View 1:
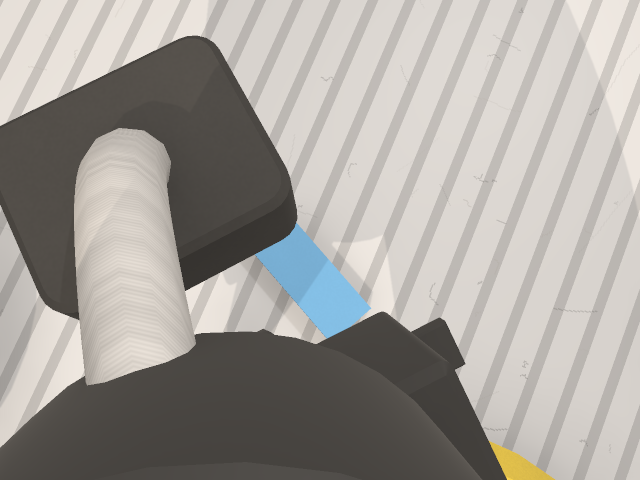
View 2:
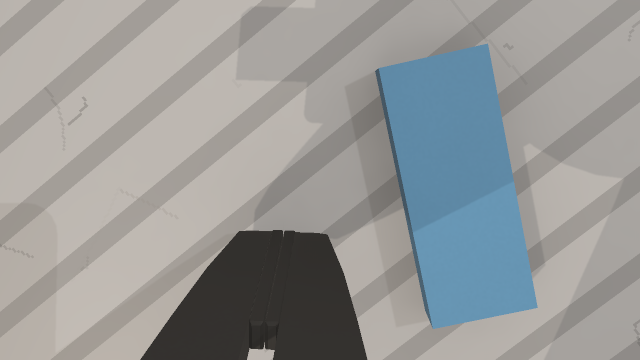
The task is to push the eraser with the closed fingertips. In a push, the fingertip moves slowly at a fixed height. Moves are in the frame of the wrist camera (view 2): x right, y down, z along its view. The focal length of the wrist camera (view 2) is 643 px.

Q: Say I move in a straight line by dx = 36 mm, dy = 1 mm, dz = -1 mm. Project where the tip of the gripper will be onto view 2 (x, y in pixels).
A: [460, 245]

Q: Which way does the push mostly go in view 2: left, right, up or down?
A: right

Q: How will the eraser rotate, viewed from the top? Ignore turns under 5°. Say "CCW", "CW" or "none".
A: CCW

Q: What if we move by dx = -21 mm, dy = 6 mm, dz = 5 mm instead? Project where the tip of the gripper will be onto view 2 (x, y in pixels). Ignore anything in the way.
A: [189, 268]

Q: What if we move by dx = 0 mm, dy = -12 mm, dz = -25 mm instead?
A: [275, 182]

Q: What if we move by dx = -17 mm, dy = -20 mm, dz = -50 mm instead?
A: [128, 118]
